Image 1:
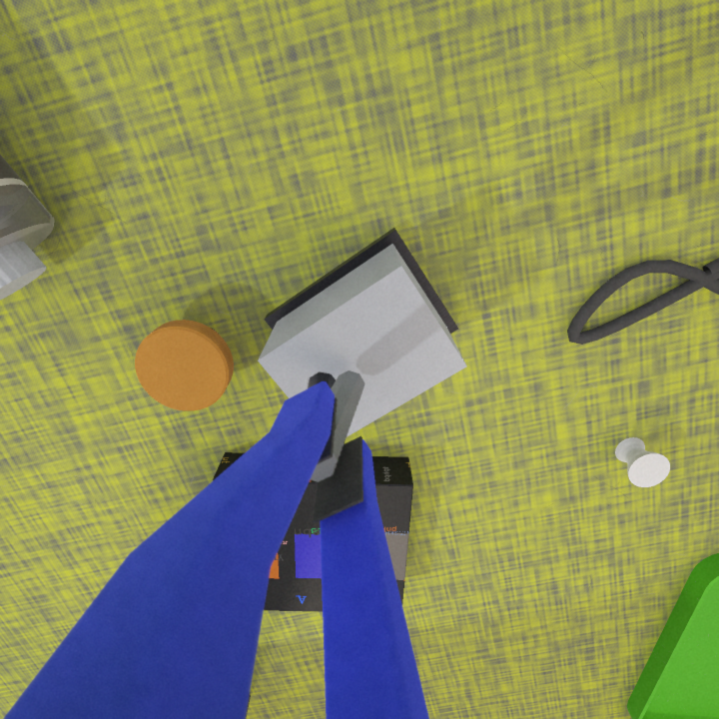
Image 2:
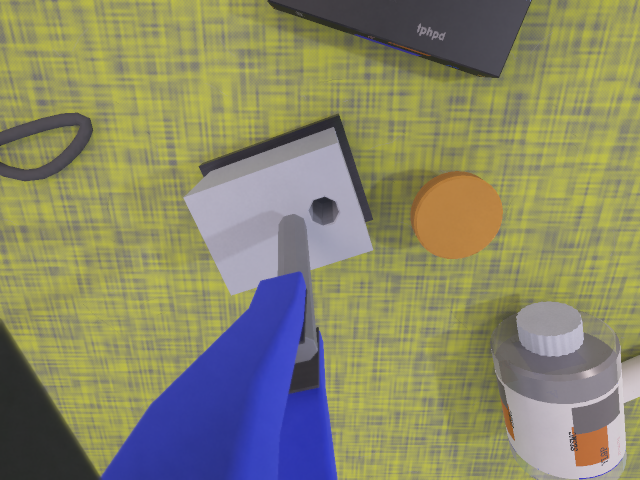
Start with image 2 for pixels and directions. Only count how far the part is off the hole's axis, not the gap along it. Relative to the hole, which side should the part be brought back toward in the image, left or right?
Right
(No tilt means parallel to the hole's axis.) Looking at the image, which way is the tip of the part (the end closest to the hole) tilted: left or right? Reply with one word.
left
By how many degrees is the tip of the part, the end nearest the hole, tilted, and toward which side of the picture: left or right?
5° to the left
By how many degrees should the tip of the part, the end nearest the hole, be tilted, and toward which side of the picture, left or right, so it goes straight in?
5° to the right
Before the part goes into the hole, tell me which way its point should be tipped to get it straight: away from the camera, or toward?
Away
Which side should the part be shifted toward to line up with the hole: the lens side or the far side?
the lens side
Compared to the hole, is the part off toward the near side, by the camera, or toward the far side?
Toward the far side, 3.4 mm.
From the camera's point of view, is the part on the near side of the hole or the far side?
The far side.
